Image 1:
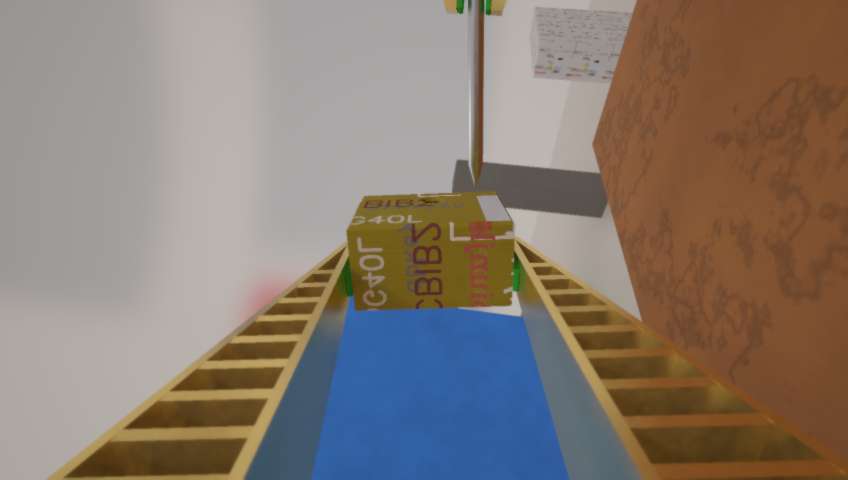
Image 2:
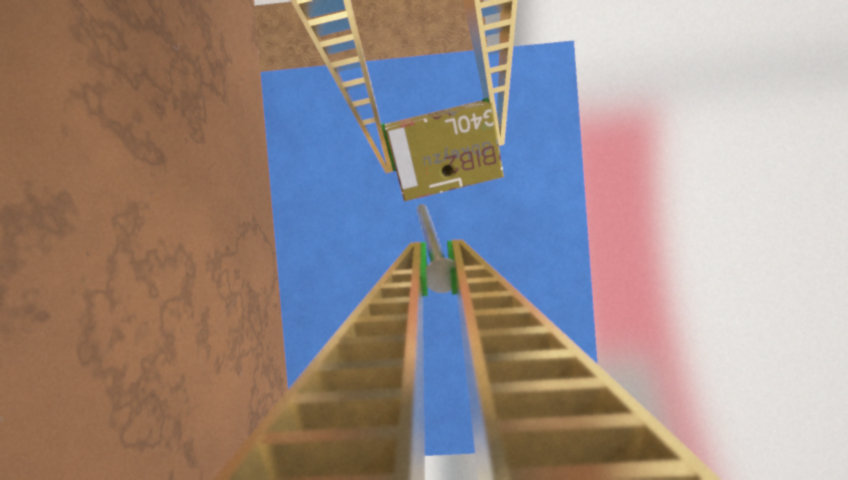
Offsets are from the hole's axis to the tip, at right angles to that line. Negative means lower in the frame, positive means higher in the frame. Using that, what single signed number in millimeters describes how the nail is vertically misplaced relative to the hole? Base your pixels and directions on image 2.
-14 mm

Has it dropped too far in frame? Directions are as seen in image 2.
Yes

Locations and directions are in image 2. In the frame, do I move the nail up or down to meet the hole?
up

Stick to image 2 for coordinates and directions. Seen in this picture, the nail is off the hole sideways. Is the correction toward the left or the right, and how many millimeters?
Toward the right, 12 mm

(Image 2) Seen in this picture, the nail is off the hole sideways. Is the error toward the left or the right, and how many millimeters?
Toward the left, 12 mm

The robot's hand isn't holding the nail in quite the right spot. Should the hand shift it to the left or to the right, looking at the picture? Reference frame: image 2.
It should shift it to the right.
